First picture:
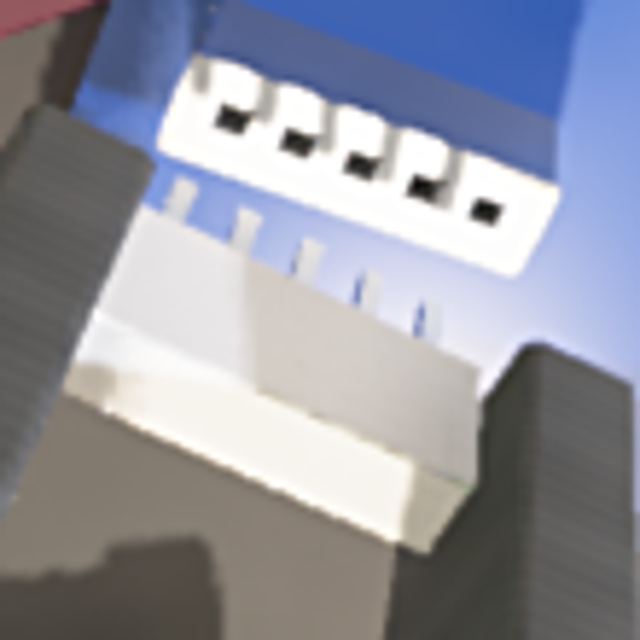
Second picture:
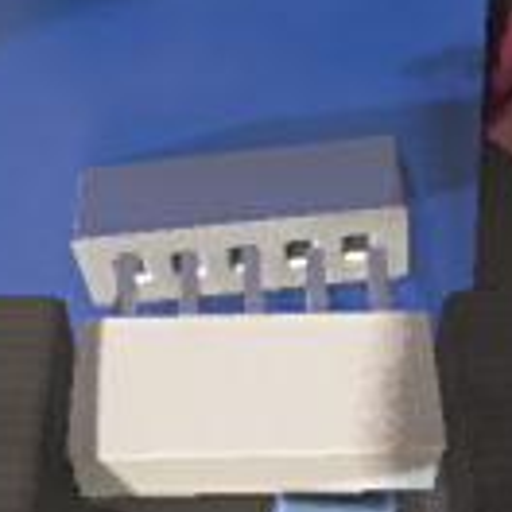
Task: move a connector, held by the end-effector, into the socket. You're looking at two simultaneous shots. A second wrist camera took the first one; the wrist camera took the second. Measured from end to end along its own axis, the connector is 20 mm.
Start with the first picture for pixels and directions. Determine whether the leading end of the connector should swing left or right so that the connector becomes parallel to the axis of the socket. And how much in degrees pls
right, 1 degree
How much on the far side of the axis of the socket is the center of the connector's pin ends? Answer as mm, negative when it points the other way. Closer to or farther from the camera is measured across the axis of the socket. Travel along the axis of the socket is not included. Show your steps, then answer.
The first picture: leading end at [308, 249], socket at [359, 167]
The second picture: leading end at [252, 254], socket at [243, 258]
Let g be the gap along the axis, d the offset away from the first picture's camera, and s the offset to the right in the first picture
s ≈ -2.2 mm
In the first picture it looks 6.5 mm out along the axis: 0.57 g + 0.82 d + 0.01 s = 6.5
In the second picture it looks -0.3 mm out along the axis: 0.73 g - 0.66 d + 0.2 s = -0.3
Solving: g = 4.5 mm, d = 4.8 mm
Final answer: 4.8
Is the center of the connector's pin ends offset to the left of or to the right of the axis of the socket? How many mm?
left, 2.2 mm
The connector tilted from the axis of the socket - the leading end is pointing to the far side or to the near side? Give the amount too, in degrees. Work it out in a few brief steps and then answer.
Leading end at [308, 249]
20 mm back along its center line: [263, 434]
If it were straight, that would be at [255, 451]
The difference has a component of 17.4 px to the near side
At about 12.63 px/mm, that's 17.4 / 12.63 = 1.4 mm
Its tail end leans asin(1.4 / 20) = 4° that way, so its leading end points to the far side
Final answer: far side, 4 degrees
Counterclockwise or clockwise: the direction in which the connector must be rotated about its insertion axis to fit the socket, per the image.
counterclockwise
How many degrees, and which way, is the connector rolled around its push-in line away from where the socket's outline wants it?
7° clockwise.
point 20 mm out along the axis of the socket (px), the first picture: [317, 348]
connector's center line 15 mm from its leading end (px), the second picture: [256, 410]
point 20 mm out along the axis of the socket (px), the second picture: [244, 447]
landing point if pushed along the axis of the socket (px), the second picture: [251, 216]
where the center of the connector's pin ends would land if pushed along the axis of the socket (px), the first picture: [318, 212]
